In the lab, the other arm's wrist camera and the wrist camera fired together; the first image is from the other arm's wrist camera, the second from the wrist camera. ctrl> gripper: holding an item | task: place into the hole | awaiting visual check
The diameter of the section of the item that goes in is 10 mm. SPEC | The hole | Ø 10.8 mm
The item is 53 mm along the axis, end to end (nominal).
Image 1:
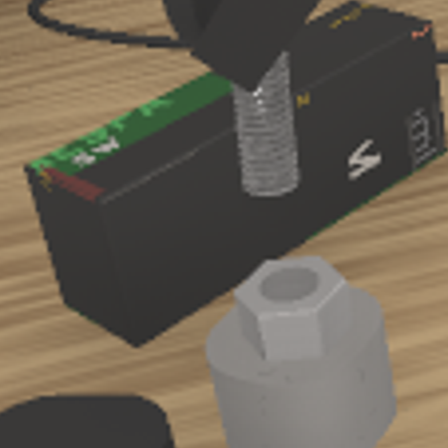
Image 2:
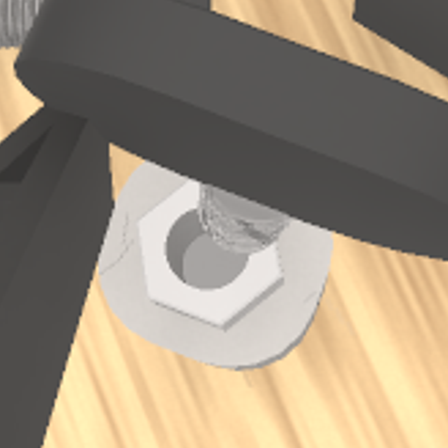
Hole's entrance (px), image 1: (289, 284)
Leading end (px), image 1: (271, 184)
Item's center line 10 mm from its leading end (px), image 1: (265, 130)
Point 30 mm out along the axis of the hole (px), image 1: (261, 132)
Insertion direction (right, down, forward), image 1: [0.13, 0.86, 0.50]
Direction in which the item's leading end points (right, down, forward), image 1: [0.06, 0.91, 0.42]
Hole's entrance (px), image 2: (207, 248)
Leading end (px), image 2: (243, 210)
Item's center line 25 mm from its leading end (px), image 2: (258, 171)
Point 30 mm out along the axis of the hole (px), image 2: (180, 204)
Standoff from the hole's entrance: 17.0 mm
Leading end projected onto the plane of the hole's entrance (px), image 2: (250, 234)
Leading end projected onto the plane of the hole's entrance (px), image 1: (286, 266)
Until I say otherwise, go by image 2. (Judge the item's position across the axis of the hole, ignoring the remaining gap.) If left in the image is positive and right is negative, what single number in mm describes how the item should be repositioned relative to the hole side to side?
+5.5 mm
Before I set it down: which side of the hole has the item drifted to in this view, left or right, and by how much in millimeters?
Right, 5.5 millimeters
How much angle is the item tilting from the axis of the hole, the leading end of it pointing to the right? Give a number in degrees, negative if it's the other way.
-6
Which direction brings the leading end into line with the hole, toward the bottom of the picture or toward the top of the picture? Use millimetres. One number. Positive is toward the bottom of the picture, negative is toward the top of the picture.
1.8
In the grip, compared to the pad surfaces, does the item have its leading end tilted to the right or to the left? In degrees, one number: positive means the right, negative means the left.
-6
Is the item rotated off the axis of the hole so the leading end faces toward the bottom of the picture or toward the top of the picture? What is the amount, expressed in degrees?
2° up
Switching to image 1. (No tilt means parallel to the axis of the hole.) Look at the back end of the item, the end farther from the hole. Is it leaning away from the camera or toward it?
Away
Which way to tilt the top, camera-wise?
Toward the camera.
